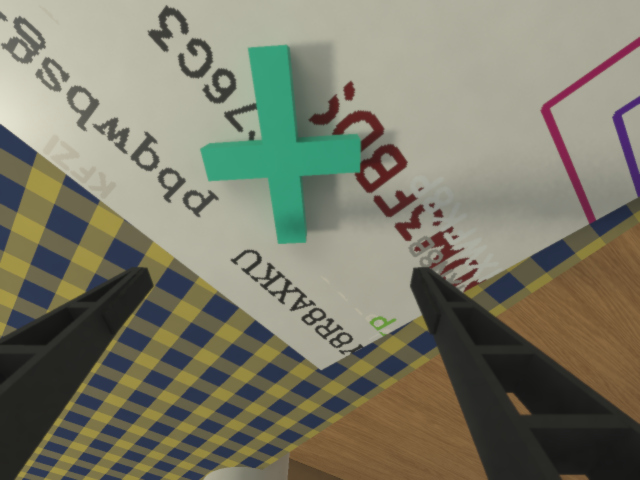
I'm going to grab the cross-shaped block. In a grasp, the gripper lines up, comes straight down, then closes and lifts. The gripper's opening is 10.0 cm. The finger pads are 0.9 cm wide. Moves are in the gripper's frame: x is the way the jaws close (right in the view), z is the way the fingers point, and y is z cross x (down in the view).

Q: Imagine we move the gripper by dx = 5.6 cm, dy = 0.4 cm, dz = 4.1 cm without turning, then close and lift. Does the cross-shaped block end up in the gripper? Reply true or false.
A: false
